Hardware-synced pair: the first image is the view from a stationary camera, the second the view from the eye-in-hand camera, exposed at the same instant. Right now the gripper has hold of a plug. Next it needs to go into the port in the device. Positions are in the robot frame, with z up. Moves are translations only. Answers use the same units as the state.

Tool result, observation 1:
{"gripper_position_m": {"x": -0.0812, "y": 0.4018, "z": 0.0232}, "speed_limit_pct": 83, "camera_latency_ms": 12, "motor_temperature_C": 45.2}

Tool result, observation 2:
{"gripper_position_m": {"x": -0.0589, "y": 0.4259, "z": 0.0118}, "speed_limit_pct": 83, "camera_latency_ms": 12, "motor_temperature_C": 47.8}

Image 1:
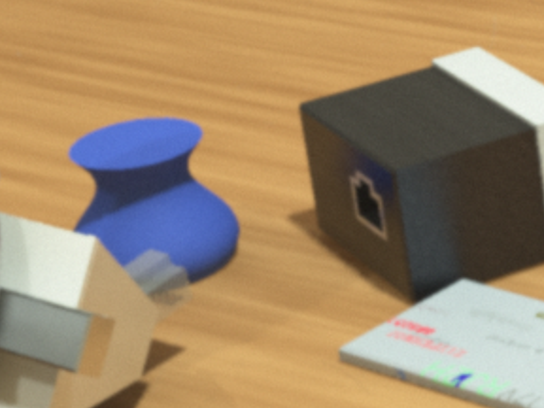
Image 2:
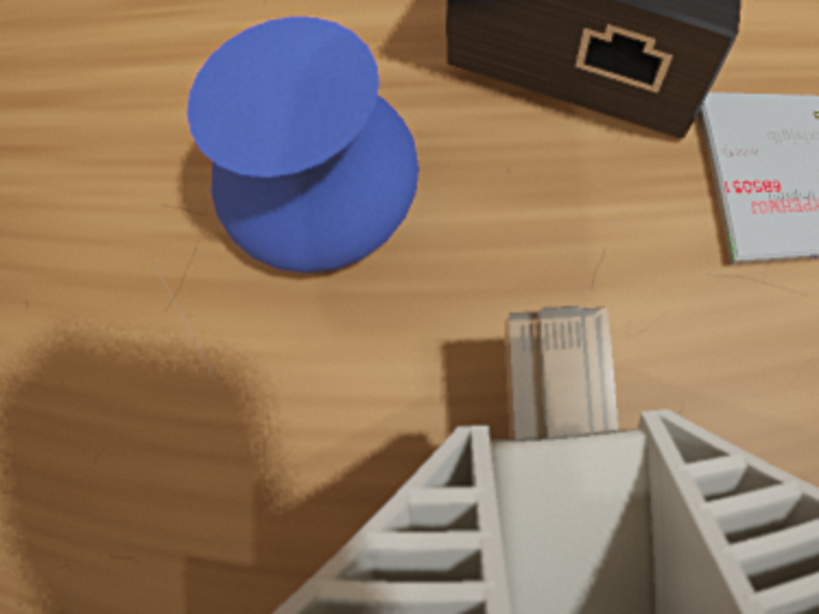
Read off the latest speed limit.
83%

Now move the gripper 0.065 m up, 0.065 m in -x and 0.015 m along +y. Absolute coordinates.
{"x": -0.1239, "y": 0.4409, "z": 0.0768}
